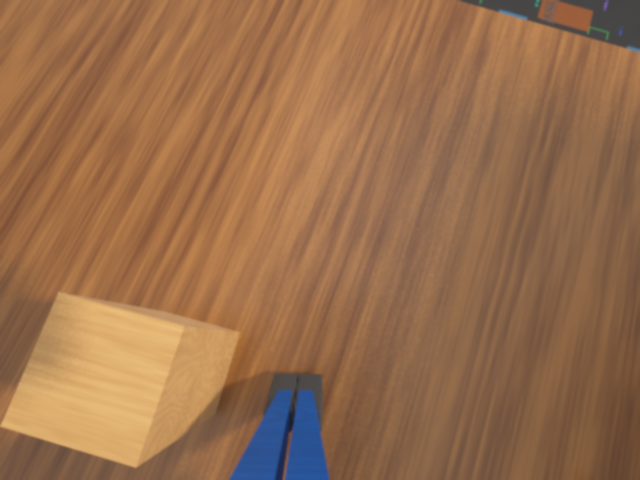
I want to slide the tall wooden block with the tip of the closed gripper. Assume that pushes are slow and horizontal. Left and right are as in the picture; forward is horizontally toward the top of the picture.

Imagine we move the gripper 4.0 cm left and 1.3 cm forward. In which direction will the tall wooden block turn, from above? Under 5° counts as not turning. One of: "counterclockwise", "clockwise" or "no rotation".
counterclockwise

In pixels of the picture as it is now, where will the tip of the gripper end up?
(205, 351)

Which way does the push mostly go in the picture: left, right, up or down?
left

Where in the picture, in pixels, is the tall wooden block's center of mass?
(153, 366)
